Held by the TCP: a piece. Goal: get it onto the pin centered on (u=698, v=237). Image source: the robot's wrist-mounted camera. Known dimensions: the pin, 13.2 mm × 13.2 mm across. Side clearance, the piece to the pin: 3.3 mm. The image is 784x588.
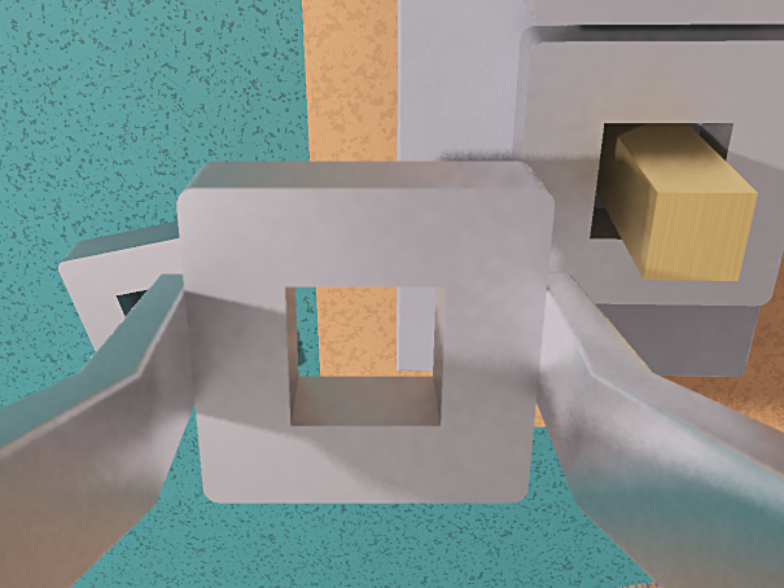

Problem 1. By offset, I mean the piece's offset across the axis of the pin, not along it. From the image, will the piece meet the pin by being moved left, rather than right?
No
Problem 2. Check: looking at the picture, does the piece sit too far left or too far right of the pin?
Too far left
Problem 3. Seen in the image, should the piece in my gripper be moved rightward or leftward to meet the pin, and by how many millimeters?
Rightward, 47.1 mm
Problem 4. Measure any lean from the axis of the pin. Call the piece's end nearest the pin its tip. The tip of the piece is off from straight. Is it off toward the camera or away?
away
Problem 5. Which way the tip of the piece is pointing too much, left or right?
It points too much to the left.
